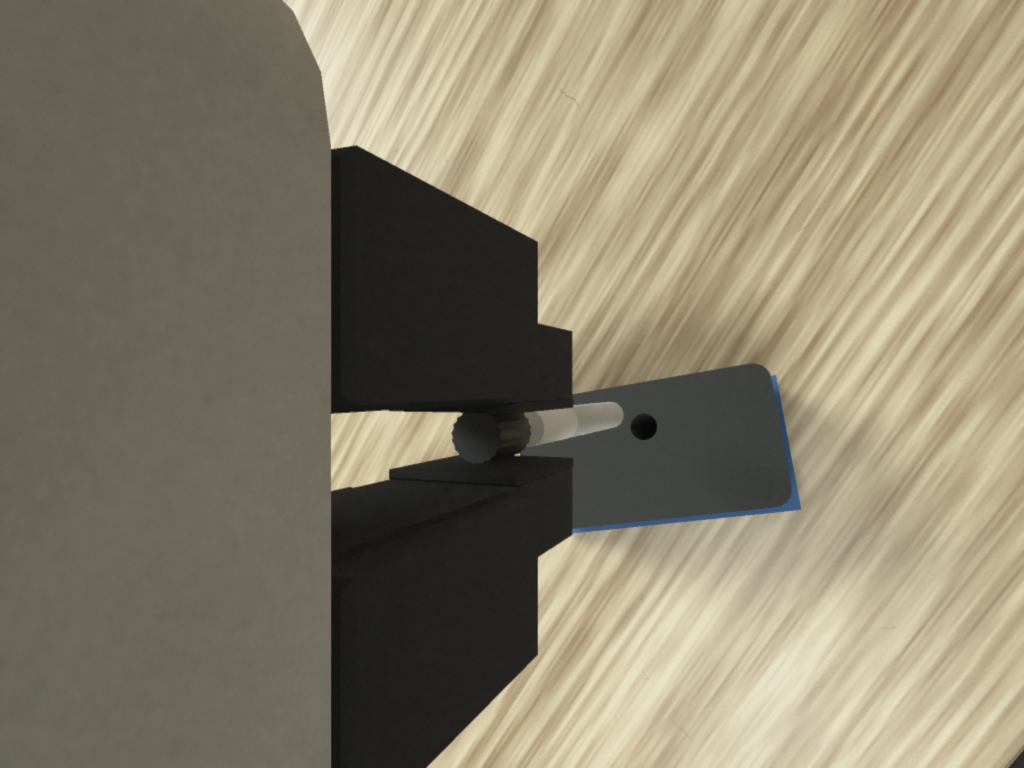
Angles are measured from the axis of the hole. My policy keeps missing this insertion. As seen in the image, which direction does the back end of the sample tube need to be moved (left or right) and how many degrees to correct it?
Right, 2 degrees
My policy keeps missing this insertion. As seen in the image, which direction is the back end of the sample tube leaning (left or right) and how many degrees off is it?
Left, 2 degrees
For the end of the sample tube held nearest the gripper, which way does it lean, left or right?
left
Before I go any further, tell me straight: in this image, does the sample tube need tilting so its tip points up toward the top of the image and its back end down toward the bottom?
No
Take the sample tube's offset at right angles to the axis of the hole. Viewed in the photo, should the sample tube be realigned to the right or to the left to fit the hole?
Right
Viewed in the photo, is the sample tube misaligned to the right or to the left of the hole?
Left
